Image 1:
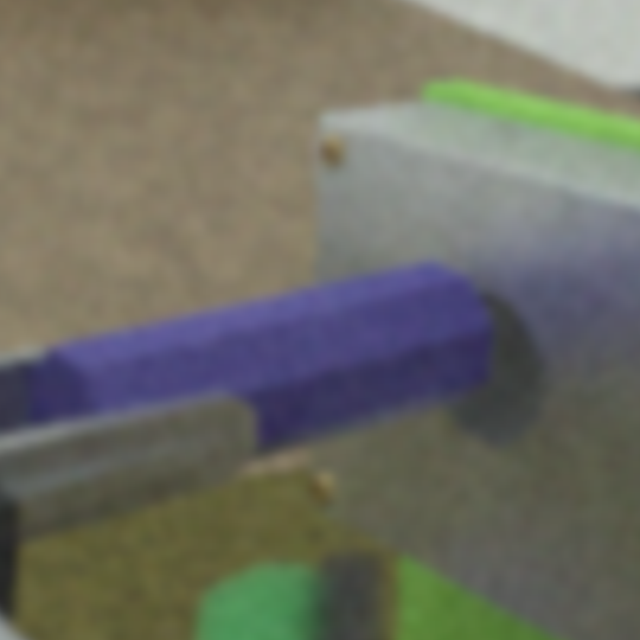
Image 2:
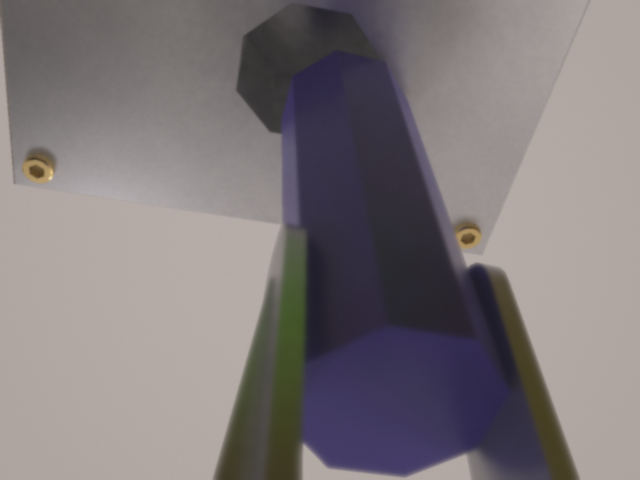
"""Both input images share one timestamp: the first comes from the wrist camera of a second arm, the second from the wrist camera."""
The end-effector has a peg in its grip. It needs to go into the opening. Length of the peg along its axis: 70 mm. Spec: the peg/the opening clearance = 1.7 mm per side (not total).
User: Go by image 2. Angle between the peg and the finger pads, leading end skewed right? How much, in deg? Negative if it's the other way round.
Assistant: -2.1
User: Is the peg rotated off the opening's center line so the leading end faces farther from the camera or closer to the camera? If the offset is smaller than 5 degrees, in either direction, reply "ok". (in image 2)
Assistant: ok
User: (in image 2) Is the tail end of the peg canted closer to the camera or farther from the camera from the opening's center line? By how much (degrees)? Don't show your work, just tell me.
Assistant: 0.8 degrees closer
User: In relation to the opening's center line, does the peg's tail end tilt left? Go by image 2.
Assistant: no
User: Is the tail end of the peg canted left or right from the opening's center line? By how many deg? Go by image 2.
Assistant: 2.5 degrees right
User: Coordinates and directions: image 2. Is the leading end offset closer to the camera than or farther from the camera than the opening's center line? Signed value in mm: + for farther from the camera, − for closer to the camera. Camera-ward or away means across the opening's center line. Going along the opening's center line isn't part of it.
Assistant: 6.4
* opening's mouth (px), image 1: [485, 368]
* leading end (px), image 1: [446, 330]
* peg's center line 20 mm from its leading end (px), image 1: [350, 355]
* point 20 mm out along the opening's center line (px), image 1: [393, 394]
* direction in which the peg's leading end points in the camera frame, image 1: [0.78, -0.17, 0.61]
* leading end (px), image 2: [344, 111]
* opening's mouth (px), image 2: [308, 76]
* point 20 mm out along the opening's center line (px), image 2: [307, 128]
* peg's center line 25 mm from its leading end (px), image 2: [357, 181]
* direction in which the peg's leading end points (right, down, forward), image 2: [-0.05, -0.59, 0.81]
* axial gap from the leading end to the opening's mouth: 1.8 mm
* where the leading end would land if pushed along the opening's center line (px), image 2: [344, 106]
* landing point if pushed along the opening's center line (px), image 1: [454, 328]
